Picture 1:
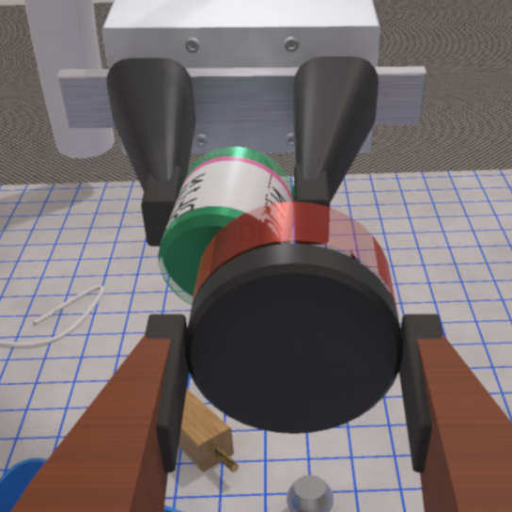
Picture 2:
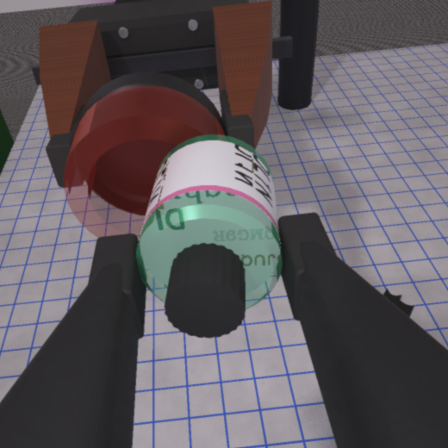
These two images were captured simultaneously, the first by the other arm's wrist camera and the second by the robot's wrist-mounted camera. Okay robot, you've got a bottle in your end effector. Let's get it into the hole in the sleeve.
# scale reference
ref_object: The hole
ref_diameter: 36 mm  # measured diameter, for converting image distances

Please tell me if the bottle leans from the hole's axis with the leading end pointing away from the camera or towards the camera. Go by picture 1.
Away
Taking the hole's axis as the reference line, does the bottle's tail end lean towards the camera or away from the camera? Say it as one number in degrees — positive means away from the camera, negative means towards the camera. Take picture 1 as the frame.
-6
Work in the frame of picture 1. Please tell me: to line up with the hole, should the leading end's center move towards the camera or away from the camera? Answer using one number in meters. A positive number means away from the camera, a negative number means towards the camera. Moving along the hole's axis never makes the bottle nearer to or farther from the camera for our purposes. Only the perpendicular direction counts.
0.0012
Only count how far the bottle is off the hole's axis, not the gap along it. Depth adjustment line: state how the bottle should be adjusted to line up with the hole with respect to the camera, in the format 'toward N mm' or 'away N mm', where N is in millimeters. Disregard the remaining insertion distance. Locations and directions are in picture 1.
away 1.2 mm
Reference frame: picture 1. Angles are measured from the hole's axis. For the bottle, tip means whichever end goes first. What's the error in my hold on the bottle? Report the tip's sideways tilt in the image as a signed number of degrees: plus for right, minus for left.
-5°
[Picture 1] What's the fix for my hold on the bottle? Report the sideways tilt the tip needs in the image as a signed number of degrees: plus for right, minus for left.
5°
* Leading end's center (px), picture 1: (219, 272)
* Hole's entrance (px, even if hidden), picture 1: (294, 289)
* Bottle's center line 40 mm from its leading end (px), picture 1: (242, 187)
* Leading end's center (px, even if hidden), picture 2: (214, 186)
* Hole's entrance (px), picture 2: (150, 193)
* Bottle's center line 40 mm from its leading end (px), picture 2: (207, 282)
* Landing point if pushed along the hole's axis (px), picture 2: (214, 179)
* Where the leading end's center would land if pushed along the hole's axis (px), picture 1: (218, 279)
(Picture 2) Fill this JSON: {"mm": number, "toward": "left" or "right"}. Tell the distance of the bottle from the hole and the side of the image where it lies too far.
{"mm": 18.6, "toward": "right"}
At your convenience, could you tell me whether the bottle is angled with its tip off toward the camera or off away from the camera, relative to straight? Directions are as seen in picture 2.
Away
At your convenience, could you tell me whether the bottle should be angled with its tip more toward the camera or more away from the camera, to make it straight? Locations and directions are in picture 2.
Toward
